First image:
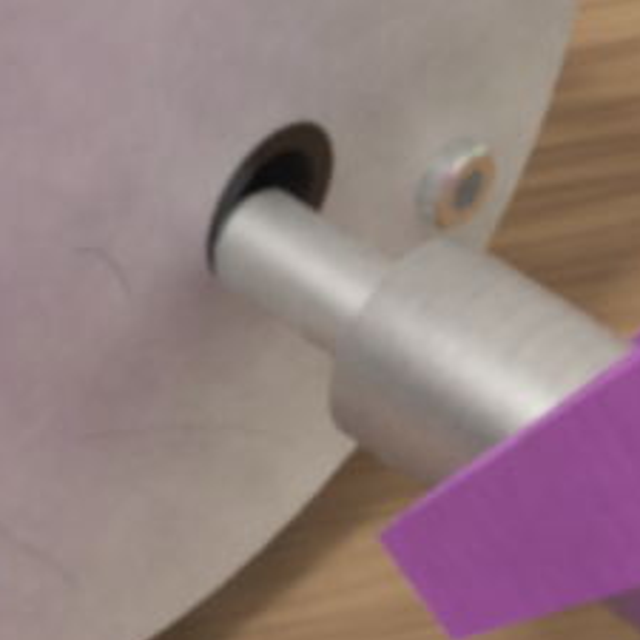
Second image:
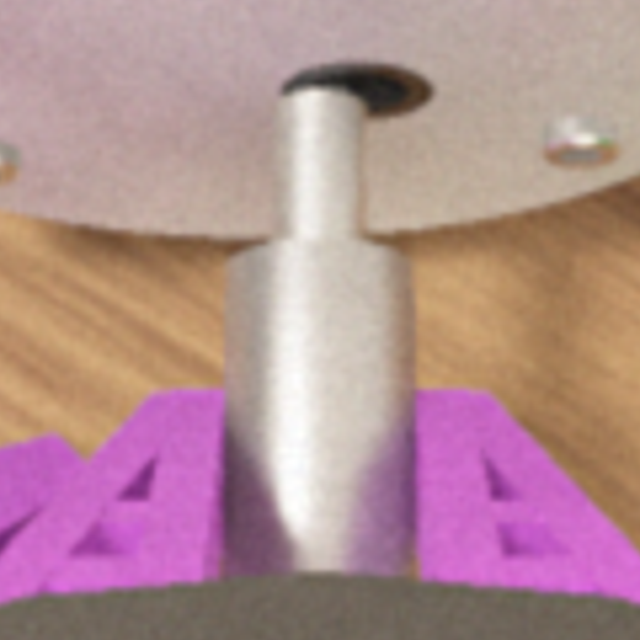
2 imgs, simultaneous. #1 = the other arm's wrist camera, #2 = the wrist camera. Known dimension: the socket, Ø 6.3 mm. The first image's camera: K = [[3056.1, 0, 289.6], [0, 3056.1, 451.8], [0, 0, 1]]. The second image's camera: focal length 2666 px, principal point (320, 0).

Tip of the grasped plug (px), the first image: (241, 231)
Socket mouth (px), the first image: (270, 203)
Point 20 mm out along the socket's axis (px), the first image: (578, 399)
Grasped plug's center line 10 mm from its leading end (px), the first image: (390, 327)
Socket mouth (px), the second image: (357, 91)
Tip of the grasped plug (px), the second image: (320, 96)
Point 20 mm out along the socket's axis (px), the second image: (359, 415)
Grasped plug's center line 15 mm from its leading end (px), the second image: (320, 335)
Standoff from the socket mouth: 0.2 mm
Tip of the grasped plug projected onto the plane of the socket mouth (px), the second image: (320, 94)
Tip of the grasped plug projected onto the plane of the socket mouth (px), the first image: (239, 229)

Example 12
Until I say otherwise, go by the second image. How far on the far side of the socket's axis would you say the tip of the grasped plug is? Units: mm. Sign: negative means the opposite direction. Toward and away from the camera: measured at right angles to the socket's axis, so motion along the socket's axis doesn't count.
+0.3

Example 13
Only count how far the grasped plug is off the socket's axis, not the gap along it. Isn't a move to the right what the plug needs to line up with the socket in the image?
Yes

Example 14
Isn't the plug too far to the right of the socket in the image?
No

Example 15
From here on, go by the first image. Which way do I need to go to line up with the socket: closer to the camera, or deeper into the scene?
Deeper into the scene.

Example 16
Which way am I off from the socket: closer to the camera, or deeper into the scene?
Closer to the camera.
